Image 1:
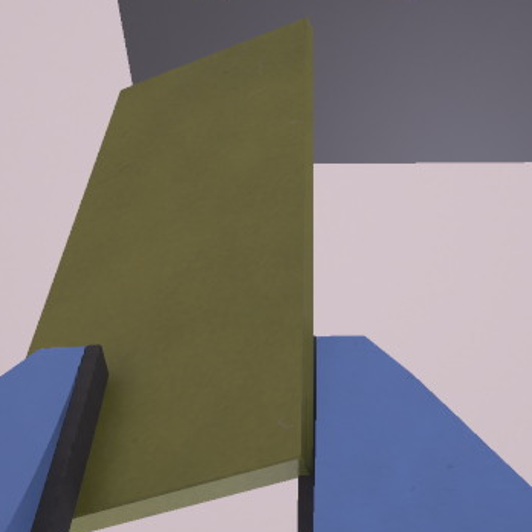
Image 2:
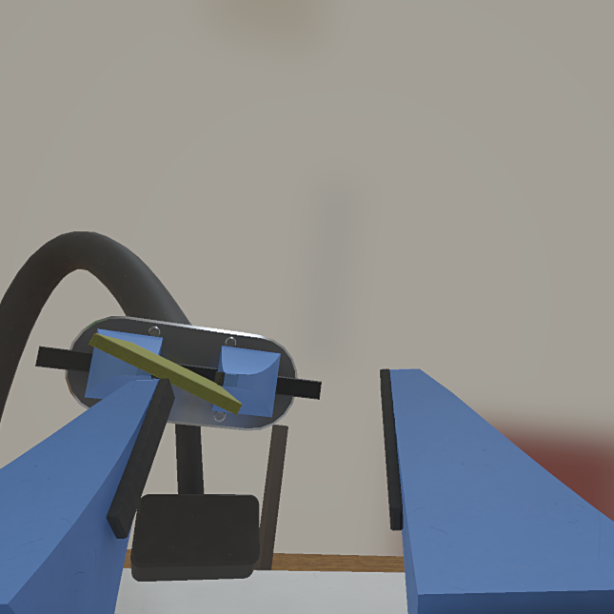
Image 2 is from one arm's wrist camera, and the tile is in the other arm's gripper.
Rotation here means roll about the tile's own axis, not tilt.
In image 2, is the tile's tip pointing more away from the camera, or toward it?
toward

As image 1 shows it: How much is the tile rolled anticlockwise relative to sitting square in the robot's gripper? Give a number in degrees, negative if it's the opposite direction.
+19

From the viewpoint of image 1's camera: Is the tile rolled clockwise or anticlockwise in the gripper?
anticlockwise

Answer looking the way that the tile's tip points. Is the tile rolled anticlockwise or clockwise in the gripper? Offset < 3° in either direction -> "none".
anticlockwise
